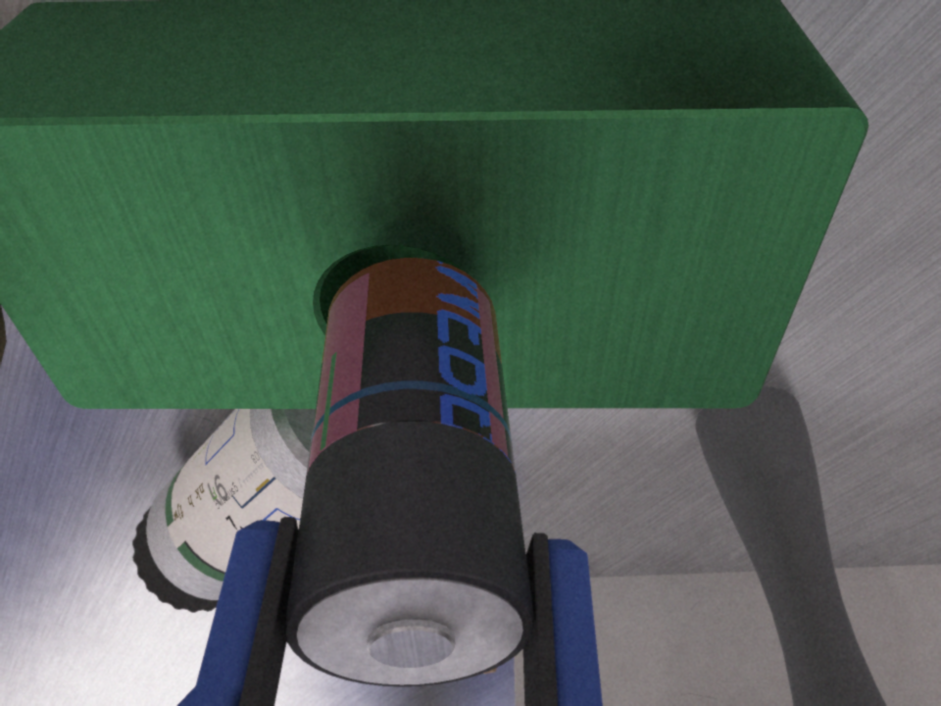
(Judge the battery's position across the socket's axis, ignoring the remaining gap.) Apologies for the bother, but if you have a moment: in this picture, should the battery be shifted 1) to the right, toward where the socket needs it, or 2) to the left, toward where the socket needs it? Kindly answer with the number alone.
2

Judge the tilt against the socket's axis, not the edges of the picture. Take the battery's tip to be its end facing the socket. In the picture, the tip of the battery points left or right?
left

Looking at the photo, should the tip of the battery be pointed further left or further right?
It should be pointed further right.

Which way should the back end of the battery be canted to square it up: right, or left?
It should be canted left.

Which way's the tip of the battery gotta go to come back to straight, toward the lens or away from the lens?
Toward

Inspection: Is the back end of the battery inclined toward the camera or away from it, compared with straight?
The back end is inclined 4° toward the camera.

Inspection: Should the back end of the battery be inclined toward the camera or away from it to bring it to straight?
The back end should be inclined 4° away from the camera.

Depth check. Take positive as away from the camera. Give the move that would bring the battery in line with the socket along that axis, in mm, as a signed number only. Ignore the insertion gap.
+4.3

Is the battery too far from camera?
No

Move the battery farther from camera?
Yes
